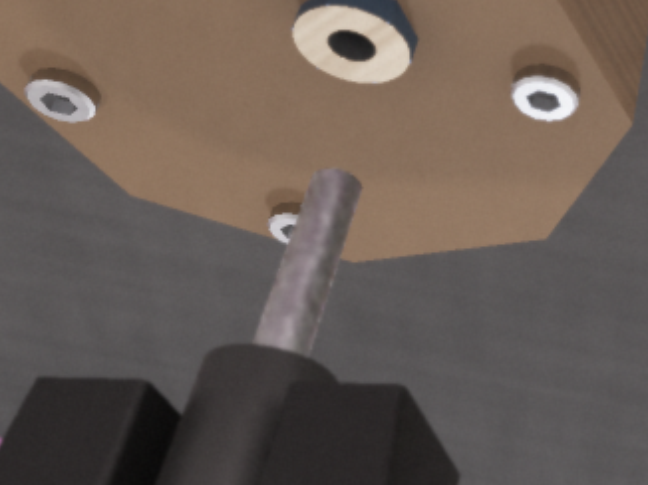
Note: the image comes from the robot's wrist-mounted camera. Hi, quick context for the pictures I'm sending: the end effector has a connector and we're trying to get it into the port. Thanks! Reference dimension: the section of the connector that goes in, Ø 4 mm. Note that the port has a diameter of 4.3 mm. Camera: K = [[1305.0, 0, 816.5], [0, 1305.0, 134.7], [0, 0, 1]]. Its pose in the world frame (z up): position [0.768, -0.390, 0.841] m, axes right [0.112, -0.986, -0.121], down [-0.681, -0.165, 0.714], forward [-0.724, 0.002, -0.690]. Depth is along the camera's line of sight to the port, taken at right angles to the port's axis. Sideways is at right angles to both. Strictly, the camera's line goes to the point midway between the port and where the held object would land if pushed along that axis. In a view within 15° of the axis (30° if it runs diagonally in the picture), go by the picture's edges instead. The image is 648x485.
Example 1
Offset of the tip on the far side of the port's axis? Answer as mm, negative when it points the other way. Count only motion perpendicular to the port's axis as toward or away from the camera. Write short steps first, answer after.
Tip at [339, 177], port at [351, 45]
Gap along the axis ≈ 14.4 mm
Pushed straight in, it lands at [382, 46]
Its miss has a component of 9.3 px towards the camera
Scale that way ≈ 7.03 px/mm
Offset = 9.3 / 7.03 = 1.3 mm
Final answer: -1.3
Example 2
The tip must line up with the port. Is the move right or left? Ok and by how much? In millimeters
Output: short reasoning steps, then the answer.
Tip at [339, 177], port at [351, 45]
Gap along the axis ≈ 14.4 mm
Pushed straight in, it lands at [382, 46]
Its miss has a component of 29.4 px right
Scale that way ≈ 12.01 px/mm
Offset = 29.4 / 12.01 = 2.4 mm
Final answer: Left, 2.4 mm
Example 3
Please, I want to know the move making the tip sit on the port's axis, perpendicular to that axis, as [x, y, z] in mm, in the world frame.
[-0.4, 2.7, 0.2]
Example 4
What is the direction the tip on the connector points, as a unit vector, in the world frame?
[0.09, 0.09, -0.99]
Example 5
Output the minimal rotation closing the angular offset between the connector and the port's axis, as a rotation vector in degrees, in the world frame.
[0, 0, 0]
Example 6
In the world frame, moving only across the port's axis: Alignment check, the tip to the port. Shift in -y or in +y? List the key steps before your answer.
Move right ≈ -2.4 mm, along [-0.35, -0.93, -0.12]
Move away from the camera ≈ 1.3 mm, along [-0.93, 0.35, -0.06]
y: -2.4 × -0.93 + 1.3 × 0.35 = 2.7 mm
Final answer: +y
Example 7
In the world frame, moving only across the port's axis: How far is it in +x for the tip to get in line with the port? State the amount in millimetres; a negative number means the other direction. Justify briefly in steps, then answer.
Move right ≈ -2.4 mm, along [-0.35, -0.93, -0.12]
Move away from the camera ≈ 1.3 mm, along [-0.93, 0.35, -0.06]
x: -2.4 × -0.35 + 1.3 × -0.93 = -0.4 mm
Final answer: -0.4
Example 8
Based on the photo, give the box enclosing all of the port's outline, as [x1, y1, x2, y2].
[327, 29, 376, 61]
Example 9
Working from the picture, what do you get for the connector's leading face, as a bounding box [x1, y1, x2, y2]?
[321, 167, 356, 187]
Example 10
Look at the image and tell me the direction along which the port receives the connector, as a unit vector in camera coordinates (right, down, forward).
[0.04, -0.79, 0.62]
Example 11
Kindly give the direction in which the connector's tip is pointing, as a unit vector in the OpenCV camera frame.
[0.05, -0.78, 0.62]
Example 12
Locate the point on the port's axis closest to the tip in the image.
[305, 176]
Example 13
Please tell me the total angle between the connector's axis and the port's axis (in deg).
0°
